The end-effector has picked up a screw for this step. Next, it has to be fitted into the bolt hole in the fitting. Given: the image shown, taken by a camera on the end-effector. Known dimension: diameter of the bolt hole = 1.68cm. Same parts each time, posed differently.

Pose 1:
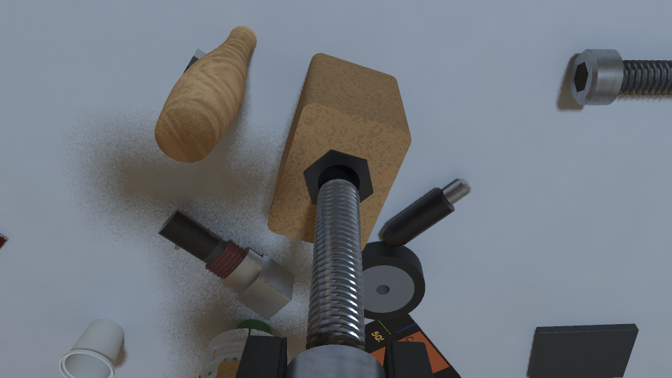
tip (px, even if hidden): (338, 195)
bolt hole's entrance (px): (338, 183)

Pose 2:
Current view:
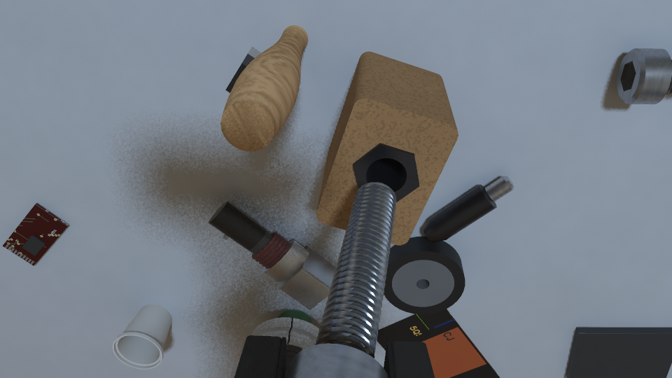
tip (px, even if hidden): (376, 198)
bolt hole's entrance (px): (386, 176)
